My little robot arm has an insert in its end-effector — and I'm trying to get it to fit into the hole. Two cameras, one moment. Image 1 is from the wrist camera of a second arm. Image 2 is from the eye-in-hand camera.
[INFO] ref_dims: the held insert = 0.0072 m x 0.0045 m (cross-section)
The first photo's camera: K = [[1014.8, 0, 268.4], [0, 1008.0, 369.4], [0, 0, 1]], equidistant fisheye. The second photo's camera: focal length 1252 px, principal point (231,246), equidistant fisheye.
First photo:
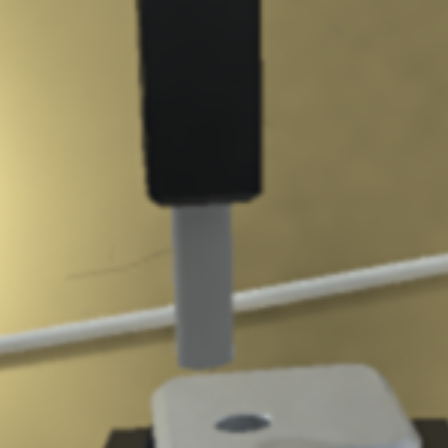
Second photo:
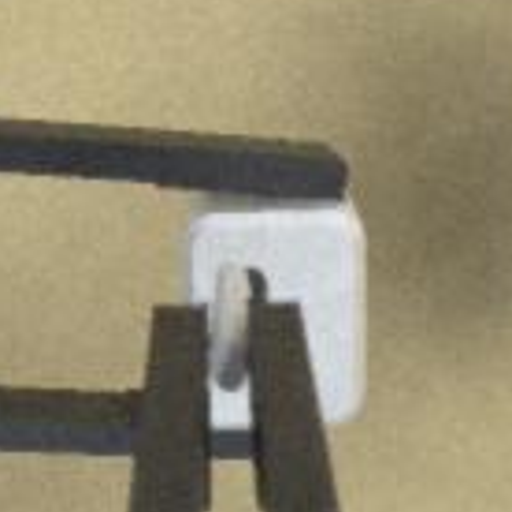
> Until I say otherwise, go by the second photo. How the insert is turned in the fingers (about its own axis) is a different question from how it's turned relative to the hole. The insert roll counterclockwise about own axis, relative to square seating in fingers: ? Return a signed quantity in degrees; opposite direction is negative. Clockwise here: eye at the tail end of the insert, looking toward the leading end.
+8.2

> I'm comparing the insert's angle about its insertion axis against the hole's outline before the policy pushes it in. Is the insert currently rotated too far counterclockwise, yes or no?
Yes.

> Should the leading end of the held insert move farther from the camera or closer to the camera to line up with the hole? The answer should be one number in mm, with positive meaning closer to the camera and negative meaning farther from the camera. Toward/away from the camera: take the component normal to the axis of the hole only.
-5

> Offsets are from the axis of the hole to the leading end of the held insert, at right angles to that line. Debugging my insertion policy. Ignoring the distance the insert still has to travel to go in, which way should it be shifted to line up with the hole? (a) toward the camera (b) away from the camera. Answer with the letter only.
b

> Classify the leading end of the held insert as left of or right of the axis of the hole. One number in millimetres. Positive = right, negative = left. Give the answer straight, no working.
-3

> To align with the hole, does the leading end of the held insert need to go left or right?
right

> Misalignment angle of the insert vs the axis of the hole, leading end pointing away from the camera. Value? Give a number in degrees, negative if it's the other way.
-0.2

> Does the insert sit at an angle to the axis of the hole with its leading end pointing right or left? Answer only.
right

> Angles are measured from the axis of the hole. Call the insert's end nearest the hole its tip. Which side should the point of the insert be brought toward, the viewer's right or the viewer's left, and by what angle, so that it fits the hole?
The viewer's left, 2.3°
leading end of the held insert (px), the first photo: (205,360)
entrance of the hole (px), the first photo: (242,422)
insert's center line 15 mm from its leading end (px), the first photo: (202,247)
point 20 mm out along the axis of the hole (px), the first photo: (239,280)
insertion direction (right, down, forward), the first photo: [0.01, 0.90, 0.44]
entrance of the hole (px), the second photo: (252,292)
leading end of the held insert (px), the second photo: (233,286)
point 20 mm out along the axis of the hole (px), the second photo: (256,343)
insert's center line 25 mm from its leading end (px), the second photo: (228,357)
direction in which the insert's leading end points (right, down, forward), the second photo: [0.02, -0.30, 0.95]
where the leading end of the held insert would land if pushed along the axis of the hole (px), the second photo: (231,261)
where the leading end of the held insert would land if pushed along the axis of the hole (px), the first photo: (208,436)
